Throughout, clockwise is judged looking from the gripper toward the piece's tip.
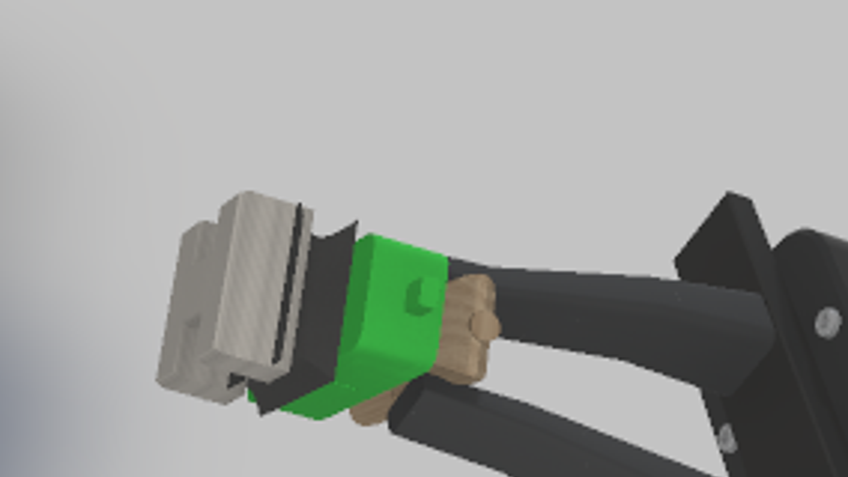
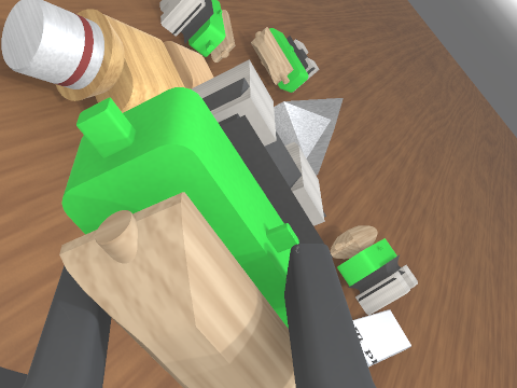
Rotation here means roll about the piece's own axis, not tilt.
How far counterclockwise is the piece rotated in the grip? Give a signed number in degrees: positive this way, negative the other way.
+31
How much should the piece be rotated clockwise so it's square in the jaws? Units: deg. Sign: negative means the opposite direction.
+31
